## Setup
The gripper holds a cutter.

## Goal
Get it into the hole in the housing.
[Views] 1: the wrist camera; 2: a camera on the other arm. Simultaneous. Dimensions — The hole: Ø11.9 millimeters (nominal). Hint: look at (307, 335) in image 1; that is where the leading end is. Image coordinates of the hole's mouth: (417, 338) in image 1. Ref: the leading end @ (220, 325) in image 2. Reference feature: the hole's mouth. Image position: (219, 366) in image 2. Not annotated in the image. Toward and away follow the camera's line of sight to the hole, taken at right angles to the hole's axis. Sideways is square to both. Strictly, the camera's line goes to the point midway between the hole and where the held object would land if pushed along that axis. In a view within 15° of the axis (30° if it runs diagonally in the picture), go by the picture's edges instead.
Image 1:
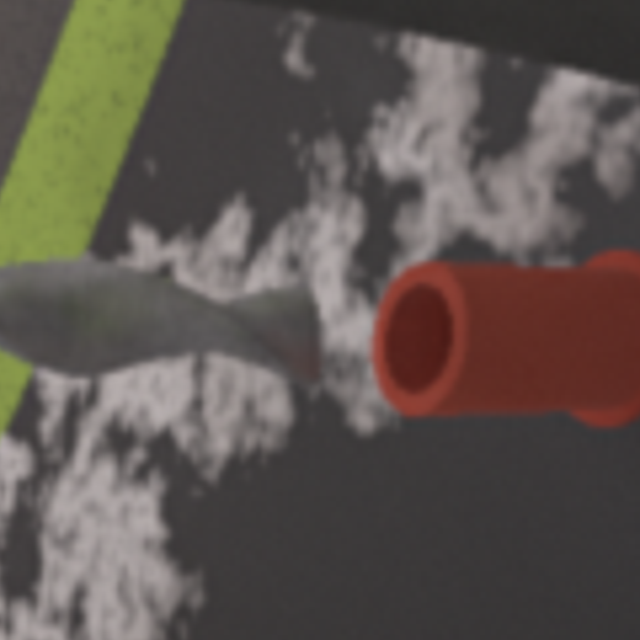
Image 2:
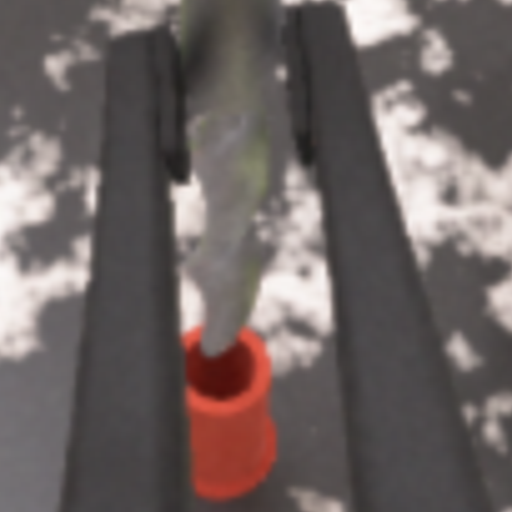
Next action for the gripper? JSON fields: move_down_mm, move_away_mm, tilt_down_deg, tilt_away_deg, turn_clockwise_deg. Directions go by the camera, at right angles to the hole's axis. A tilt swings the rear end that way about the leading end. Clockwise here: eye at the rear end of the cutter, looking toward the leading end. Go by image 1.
{"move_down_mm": 0.0, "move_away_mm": 0.0, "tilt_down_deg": 1, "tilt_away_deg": 0, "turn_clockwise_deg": 0}
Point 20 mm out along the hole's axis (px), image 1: (263, 333)
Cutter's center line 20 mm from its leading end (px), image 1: (138, 323)
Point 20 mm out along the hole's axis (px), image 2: (221, 308)
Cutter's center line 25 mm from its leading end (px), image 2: (223, 241)
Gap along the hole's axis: 14.6 mm
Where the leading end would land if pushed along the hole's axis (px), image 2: (219, 367)
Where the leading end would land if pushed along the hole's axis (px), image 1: (417, 338)
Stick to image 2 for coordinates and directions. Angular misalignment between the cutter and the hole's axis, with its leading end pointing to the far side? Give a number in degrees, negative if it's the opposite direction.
-1
